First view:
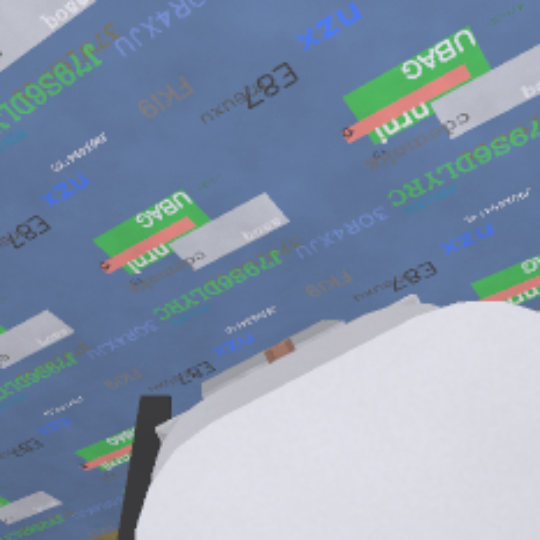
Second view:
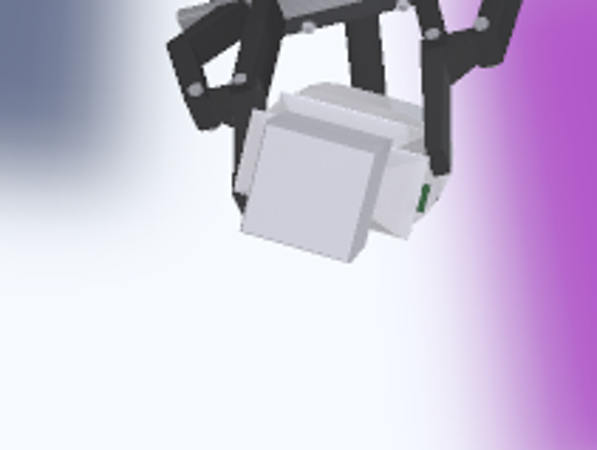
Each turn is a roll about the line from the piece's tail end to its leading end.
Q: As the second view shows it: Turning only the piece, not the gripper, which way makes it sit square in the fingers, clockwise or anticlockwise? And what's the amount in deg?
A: 28° anticlockwise
